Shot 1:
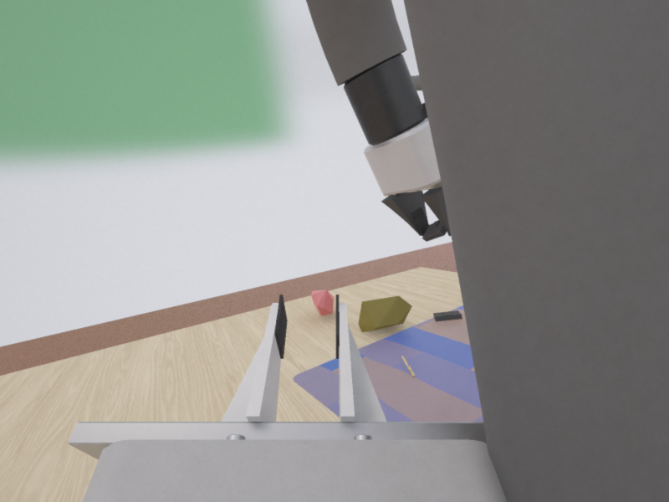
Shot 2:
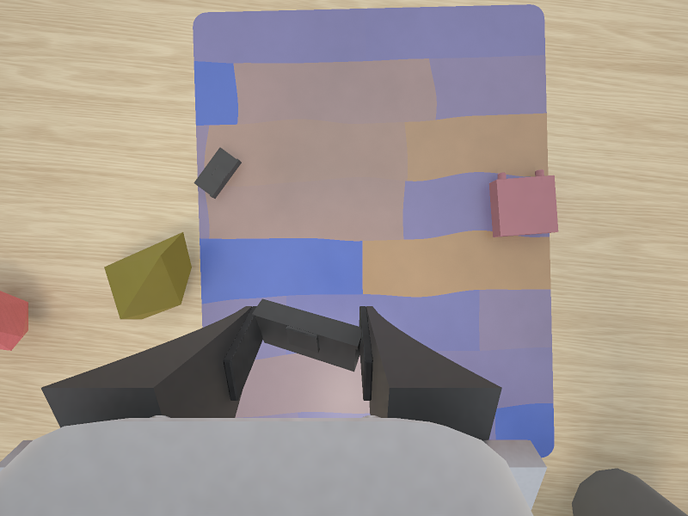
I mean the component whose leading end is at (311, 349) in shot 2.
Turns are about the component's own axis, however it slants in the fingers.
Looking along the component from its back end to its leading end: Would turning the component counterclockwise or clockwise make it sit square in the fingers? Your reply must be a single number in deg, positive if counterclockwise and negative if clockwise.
18.7
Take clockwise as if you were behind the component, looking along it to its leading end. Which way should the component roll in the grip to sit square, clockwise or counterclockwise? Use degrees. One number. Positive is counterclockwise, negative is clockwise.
18.7
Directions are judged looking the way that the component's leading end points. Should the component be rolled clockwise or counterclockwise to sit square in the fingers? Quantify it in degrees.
18.7° counterclockwise
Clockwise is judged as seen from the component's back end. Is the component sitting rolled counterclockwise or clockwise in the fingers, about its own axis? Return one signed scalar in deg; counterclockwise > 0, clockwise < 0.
-18.7
